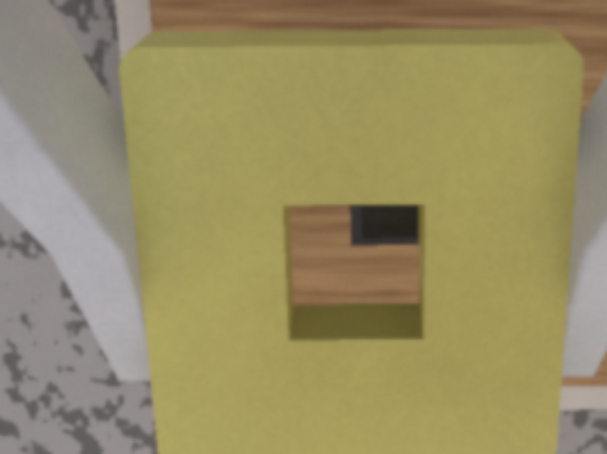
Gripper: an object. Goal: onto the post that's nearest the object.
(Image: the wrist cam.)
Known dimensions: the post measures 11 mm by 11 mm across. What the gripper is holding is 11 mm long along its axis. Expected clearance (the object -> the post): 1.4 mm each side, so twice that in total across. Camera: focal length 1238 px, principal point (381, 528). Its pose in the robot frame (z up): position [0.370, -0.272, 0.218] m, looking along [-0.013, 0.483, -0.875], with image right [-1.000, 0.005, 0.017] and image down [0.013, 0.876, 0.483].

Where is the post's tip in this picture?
(395, 203)
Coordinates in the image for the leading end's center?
(355, 242)
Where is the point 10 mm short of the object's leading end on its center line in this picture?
(355, 269)
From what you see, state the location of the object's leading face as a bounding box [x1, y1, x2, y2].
[136, 28, 566, 426]
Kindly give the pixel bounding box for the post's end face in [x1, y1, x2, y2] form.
[360, 168, 430, 237]
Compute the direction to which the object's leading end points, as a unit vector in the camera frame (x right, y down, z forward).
[-0.02, -0.48, 0.88]
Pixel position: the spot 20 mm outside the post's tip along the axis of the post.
(400, 251)
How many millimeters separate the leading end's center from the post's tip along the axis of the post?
Can't tell exactly from nearly end-on: probably 14 to 31 mm. A side view would help.
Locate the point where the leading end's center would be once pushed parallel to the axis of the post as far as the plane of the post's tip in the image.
(355, 201)
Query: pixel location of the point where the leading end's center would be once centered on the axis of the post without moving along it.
(399, 244)
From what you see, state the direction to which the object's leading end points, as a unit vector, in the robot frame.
[0.00, 0.00, -1.00]
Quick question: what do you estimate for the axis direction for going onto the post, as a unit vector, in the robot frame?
[0.00, 0.00, -1.00]
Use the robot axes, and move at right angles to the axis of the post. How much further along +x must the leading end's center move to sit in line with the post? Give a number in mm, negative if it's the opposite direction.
-4.8
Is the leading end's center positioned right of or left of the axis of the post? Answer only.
left
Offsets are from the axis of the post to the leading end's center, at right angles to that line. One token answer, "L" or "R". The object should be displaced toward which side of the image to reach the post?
R
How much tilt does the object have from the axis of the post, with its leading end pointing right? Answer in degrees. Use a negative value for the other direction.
0
